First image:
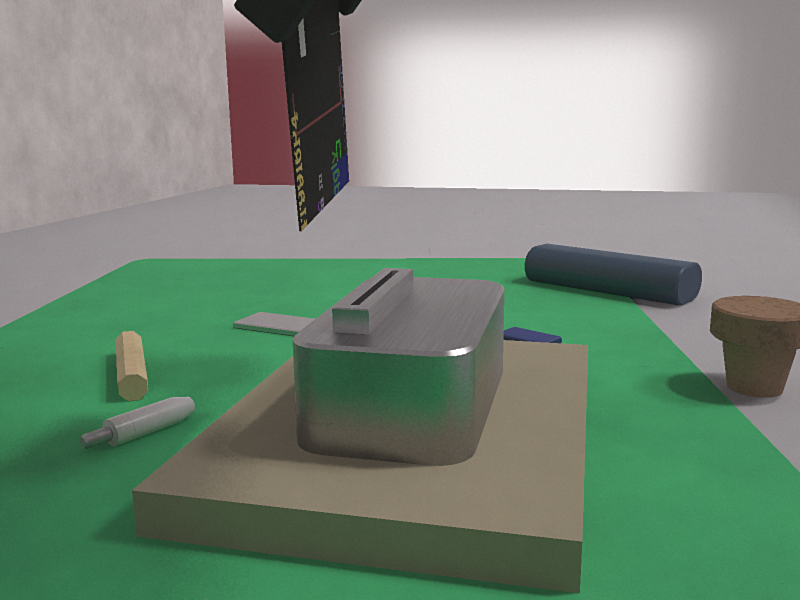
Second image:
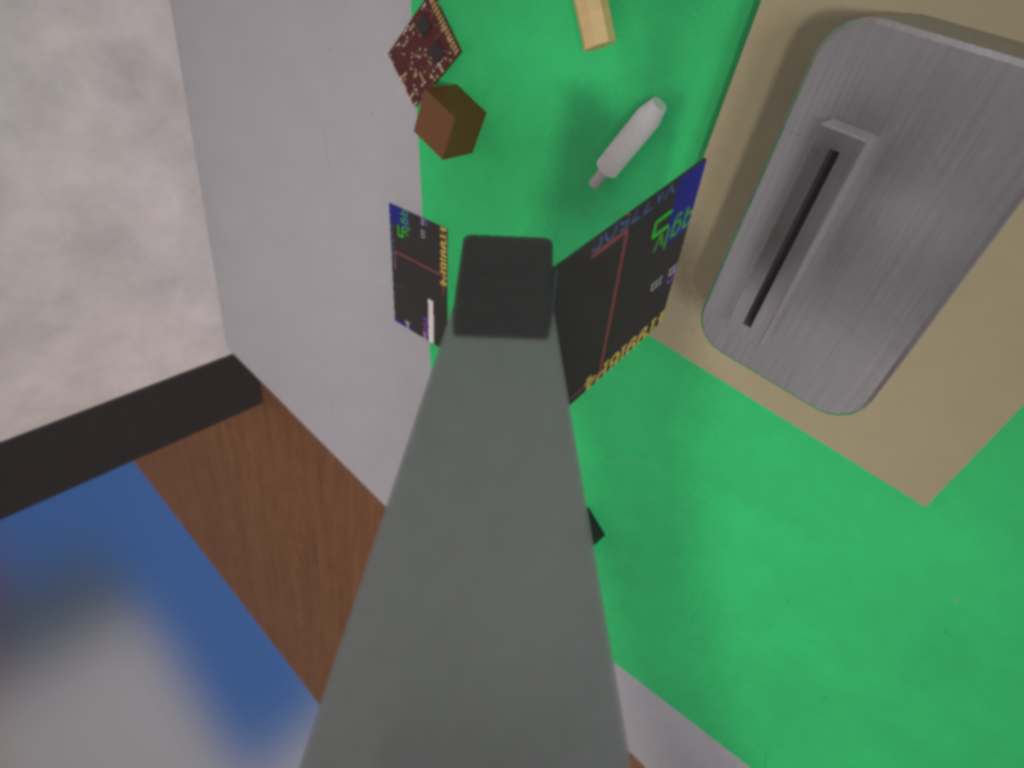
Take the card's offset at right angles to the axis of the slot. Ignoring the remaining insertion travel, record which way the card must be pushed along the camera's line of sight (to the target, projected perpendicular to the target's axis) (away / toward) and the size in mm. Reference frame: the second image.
Toward, 11.3 mm
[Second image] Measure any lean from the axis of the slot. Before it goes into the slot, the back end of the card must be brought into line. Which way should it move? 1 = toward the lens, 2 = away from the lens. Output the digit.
1
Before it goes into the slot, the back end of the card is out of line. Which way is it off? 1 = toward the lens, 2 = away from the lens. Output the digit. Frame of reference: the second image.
2
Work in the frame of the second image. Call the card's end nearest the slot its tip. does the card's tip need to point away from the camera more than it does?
yes
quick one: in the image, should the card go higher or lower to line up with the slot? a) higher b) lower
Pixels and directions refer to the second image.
b
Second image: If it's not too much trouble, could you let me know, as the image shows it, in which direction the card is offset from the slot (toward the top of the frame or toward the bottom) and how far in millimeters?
Toward the top of the frame, 13.8 mm
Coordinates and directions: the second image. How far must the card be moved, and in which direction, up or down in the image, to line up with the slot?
13.8 mm down
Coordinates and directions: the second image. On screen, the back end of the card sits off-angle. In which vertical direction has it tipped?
Down
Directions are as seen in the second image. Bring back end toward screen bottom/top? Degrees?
Toward screen top, 8°
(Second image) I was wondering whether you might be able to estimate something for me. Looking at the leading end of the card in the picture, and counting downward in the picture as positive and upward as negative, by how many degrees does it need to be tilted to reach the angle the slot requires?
+8°
